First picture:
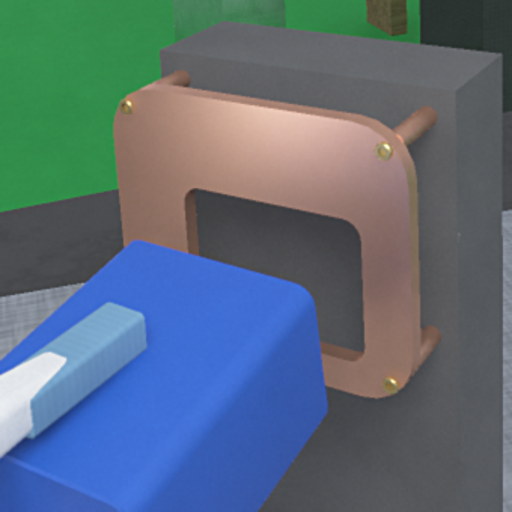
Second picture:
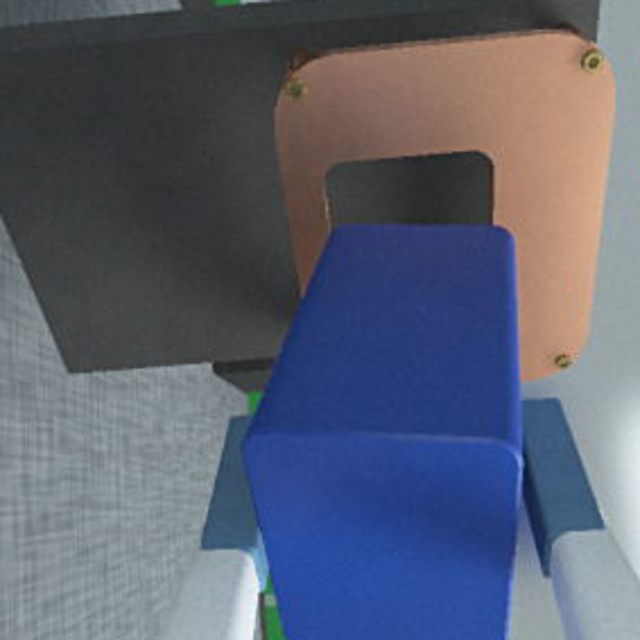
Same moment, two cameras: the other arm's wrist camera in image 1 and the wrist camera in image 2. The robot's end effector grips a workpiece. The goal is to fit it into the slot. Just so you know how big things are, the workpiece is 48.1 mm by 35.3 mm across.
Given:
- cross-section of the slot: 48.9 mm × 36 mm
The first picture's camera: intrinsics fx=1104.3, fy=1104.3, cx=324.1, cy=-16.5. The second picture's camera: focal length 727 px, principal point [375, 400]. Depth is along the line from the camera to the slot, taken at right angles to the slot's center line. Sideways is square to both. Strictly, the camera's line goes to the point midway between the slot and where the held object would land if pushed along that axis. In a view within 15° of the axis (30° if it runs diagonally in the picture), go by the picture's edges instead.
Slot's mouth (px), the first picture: [271, 272]

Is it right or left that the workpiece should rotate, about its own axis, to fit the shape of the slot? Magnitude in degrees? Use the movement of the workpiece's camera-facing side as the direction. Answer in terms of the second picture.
Left, 1°

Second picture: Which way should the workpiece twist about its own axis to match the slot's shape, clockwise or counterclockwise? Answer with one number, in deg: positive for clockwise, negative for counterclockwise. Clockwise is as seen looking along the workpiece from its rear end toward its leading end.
-1
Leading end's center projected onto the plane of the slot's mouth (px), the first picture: [284, 276]
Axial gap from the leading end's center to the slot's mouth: 24.1 mm

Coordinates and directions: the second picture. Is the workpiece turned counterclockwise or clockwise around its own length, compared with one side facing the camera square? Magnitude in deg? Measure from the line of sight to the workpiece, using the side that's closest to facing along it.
Counterclockwise, 9°

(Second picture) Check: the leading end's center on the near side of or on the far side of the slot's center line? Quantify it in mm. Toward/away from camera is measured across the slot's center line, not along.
Far side, 3.5 mm

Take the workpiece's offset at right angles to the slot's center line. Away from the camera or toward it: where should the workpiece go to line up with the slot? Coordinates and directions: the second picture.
Toward it
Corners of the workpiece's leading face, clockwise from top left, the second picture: [328, 225], [513, 226], [501, 426], [348, 419]
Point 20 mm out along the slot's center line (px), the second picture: [419, 308]

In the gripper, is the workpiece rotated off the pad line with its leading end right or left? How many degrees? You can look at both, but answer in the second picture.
Right, 9°
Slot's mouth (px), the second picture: [413, 262]
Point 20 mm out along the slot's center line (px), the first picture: [224, 313]
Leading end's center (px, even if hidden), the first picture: [226, 326]
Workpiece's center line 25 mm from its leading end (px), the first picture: [157, 404]
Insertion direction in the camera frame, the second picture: [-0.03, -0.62, 0.78]
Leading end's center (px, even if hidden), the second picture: [421, 333]

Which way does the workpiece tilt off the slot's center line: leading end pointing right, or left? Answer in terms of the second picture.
Right

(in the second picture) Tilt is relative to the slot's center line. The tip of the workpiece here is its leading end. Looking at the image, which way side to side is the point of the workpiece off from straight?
Right
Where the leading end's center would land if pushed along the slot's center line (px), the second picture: [413, 276]
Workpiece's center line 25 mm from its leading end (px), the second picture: [409, 410]
